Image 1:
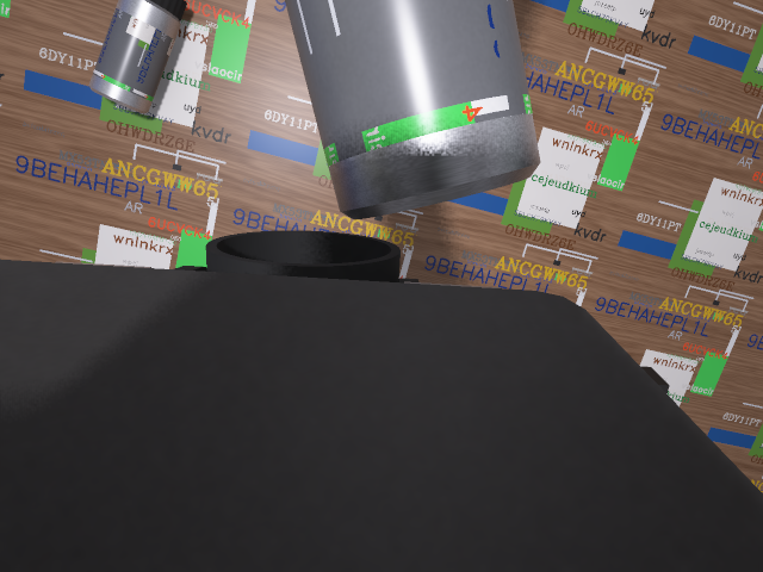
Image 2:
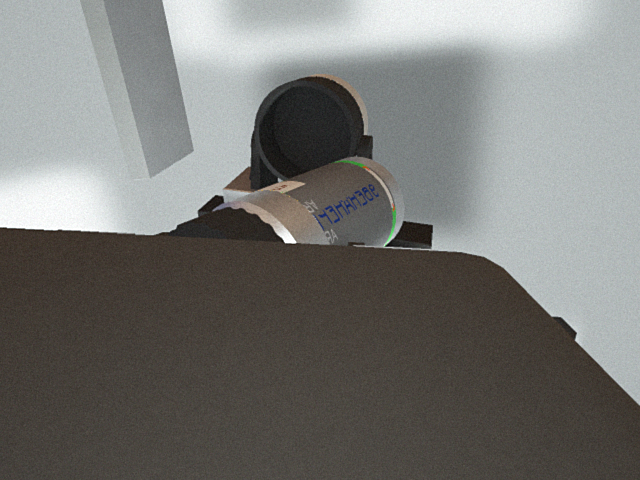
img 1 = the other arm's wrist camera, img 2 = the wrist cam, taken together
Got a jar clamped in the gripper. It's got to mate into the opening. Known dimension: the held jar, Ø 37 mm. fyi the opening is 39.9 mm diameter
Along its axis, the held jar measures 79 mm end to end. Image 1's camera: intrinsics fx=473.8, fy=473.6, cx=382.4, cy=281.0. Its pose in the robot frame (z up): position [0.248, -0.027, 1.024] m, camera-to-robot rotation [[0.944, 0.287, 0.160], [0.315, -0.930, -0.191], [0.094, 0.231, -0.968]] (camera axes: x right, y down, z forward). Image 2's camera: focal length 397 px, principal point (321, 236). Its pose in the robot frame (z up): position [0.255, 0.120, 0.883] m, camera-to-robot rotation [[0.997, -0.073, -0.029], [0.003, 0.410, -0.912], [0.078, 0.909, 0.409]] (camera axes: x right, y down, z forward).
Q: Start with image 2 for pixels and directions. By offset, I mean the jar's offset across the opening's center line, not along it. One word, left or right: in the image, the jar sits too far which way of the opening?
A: right
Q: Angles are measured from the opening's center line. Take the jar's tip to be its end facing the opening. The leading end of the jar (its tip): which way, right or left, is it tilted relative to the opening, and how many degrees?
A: Right, 17°
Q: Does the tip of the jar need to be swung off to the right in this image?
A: No.
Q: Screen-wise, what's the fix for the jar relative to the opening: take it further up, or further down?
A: Take it further up on the screen.
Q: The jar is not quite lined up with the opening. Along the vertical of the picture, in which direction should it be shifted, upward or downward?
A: Upward
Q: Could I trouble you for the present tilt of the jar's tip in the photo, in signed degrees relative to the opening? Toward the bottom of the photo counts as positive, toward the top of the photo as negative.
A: +3°
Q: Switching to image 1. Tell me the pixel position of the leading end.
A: (439, 197)
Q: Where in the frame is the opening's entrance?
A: (306, 245)
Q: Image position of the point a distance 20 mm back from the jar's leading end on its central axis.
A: (415, 86)
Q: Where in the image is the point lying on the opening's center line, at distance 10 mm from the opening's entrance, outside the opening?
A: (306, 202)
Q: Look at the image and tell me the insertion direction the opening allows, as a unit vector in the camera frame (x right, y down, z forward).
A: [-0.05, 0.97, 0.25]
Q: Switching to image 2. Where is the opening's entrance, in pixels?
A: (303, 137)
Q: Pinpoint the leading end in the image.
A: (361, 203)
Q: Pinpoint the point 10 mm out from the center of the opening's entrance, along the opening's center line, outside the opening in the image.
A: (295, 143)
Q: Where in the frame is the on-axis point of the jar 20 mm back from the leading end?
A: (335, 218)
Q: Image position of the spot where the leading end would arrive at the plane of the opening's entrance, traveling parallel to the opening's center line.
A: (367, 191)
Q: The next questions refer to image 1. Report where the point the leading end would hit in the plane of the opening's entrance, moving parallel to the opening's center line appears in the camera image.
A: (433, 271)
